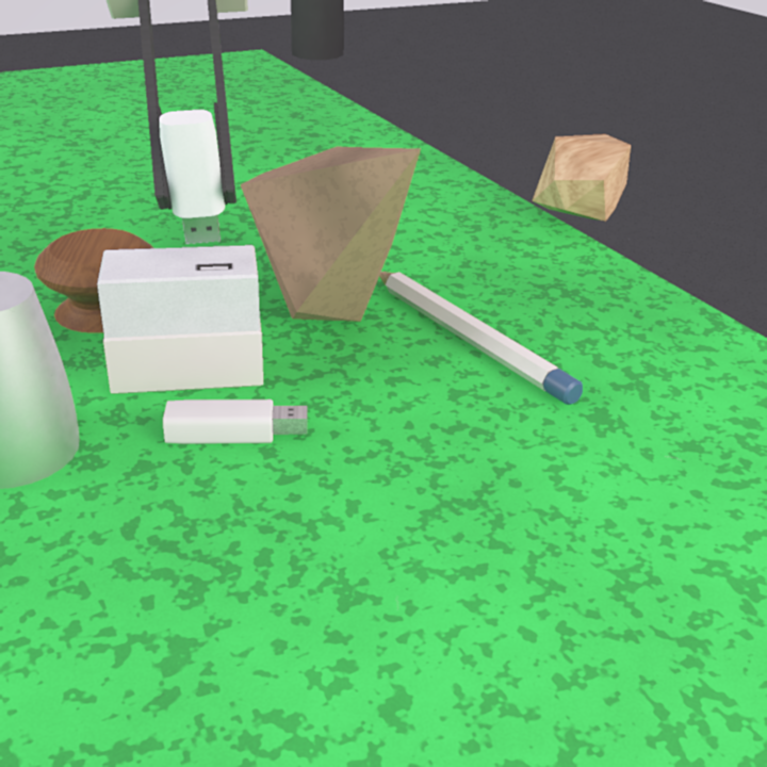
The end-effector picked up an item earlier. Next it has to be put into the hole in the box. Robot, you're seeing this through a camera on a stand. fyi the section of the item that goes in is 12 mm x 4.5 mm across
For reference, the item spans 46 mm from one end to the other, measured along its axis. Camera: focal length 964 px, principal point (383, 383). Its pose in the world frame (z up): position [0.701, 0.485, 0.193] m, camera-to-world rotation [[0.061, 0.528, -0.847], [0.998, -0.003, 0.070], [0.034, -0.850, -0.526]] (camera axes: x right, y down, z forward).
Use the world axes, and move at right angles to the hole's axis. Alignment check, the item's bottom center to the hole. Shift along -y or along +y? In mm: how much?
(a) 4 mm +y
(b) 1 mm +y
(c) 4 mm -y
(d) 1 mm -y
a
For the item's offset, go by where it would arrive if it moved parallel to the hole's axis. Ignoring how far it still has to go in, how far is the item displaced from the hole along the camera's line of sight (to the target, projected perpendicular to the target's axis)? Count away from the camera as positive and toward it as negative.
+3 mm
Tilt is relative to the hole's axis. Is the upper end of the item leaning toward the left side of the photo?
Yes
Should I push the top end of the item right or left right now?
Right
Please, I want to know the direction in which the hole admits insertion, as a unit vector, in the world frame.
[0.00, 0.00, -1.00]
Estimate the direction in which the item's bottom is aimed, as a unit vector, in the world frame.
[-0.17, 0.04, -0.98]
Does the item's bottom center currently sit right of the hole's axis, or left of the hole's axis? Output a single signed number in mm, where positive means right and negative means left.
-3
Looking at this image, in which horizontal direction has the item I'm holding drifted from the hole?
To the left.
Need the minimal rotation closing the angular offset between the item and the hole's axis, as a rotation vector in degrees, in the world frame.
[-2, -10, 0]
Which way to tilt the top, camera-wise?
Away from the camera.
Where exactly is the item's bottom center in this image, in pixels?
(203, 239)
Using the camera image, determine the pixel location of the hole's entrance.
(214, 266)
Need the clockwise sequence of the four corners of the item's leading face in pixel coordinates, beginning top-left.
(185, 237), (220, 234), (220, 241), (186, 244)
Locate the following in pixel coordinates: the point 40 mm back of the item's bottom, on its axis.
(188, 135)
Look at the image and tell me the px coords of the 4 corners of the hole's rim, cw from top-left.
(196, 264), (232, 263), (232, 269), (196, 270)
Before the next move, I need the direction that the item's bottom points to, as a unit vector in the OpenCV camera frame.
[0.00, 0.75, 0.67]
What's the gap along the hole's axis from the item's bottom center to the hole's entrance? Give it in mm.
9 mm
